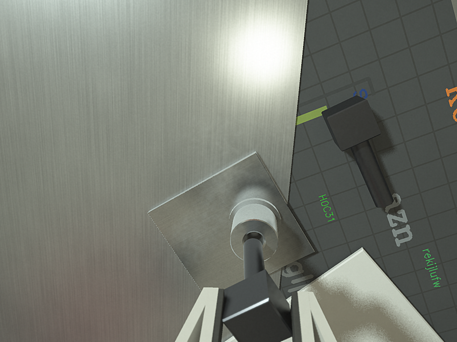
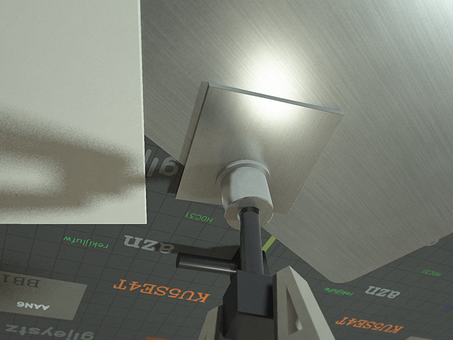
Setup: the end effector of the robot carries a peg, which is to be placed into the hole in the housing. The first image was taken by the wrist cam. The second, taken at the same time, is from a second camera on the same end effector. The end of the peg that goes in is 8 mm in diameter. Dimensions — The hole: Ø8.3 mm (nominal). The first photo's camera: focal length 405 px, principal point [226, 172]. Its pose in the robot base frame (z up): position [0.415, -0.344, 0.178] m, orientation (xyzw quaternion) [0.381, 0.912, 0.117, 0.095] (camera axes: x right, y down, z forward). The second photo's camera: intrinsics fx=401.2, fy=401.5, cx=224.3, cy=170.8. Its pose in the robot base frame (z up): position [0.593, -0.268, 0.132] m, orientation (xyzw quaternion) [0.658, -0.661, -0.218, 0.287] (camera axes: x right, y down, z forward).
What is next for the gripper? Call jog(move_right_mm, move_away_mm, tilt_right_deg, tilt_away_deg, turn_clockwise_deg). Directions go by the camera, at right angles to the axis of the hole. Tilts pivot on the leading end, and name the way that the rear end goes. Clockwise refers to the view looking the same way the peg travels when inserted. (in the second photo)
jog(0.1, 1.0, 6, 2, 0)
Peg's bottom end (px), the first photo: [252, 246]
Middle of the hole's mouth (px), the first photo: [254, 241]
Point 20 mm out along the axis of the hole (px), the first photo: [253, 265]
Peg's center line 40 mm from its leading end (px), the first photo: [257, 313]
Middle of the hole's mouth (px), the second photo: [249, 214]
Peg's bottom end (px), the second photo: [249, 218]
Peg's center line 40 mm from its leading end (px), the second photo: [254, 309]
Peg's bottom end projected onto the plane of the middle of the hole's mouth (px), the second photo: [248, 213]
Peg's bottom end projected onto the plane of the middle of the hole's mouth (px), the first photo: [253, 243]

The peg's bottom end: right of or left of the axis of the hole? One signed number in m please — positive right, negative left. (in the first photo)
-0.0004

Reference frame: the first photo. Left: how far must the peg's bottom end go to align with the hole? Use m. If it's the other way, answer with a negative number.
-0.0004
